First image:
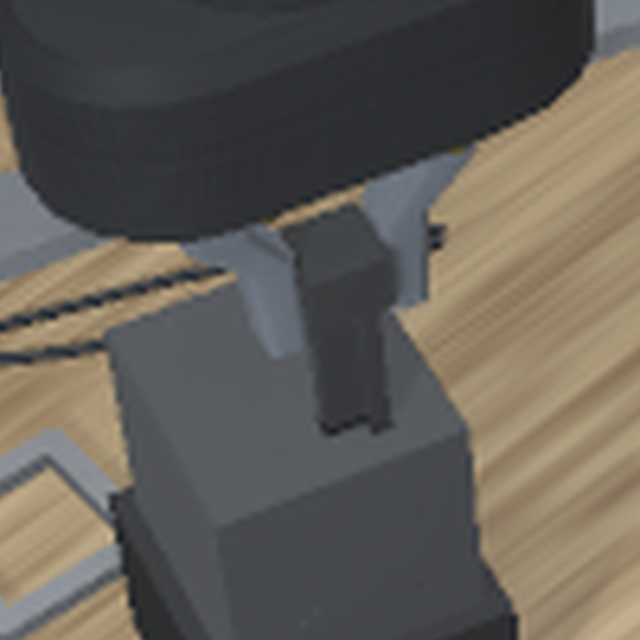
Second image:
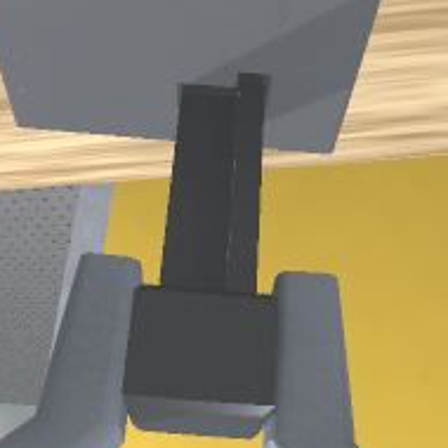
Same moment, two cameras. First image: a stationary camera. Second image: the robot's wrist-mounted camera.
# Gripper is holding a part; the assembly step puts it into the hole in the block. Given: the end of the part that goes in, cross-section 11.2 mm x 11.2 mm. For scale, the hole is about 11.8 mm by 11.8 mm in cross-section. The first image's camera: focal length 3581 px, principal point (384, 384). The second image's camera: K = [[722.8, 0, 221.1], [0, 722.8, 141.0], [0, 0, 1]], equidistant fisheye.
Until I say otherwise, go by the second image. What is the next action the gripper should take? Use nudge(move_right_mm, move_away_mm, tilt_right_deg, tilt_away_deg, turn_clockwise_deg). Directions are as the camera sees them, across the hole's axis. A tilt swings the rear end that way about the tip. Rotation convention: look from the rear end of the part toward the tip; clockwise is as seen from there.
nudge(0.1, 0.1, 0, 0, 0)
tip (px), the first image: (350, 411)
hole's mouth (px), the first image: (351, 415)
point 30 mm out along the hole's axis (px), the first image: (337, 301)
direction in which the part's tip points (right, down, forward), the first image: [0.07, 0.68, 0.73]
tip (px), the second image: (221, 105)
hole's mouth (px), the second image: (222, 99)
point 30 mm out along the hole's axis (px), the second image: (204, 301)
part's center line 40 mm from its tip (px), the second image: (198, 391)
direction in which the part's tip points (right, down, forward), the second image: [0.06, -0.83, 0.56]
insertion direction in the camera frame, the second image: [0.07, -0.83, 0.55]
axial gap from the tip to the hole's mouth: 1.1 mm
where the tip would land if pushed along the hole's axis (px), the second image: (221, 99)
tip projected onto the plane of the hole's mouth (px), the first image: (350, 415)
